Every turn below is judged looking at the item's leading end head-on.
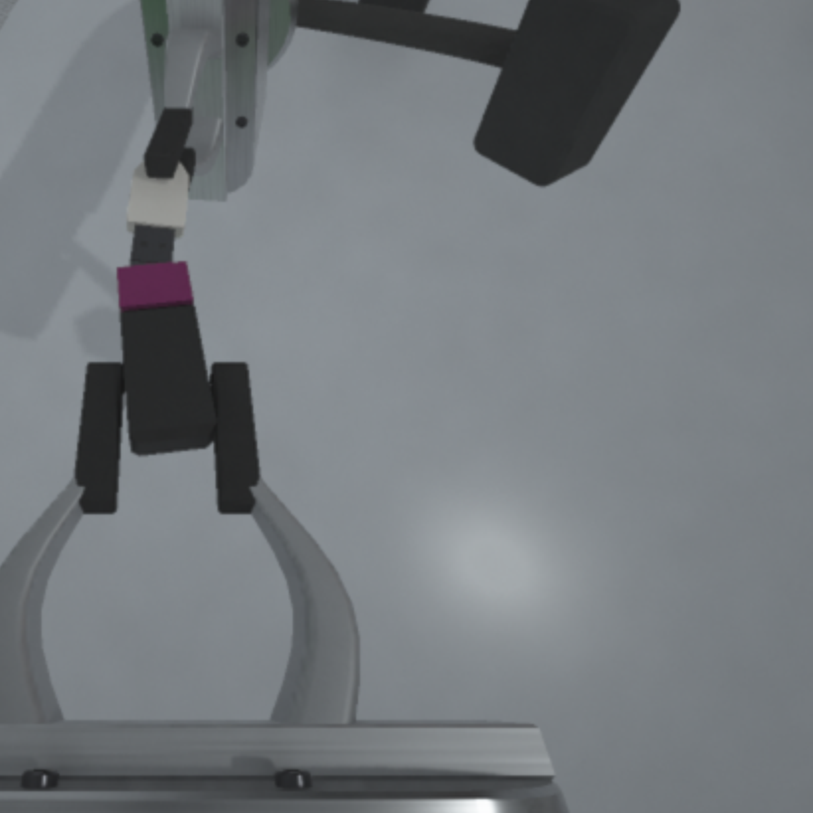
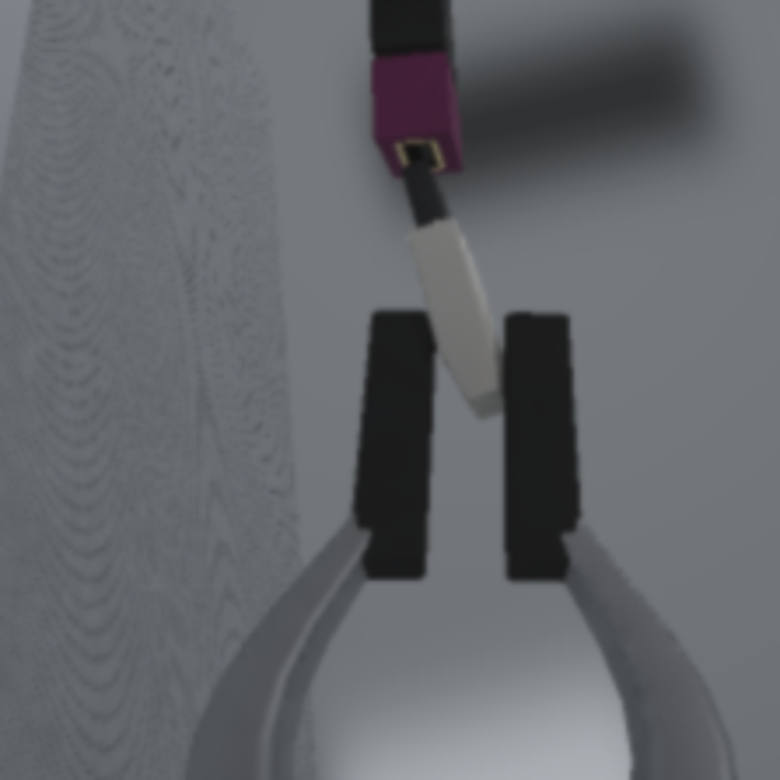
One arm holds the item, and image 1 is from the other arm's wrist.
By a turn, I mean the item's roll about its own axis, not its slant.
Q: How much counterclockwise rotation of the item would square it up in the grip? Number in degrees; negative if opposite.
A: 11.2

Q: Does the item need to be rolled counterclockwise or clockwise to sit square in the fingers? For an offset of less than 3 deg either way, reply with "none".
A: counterclockwise
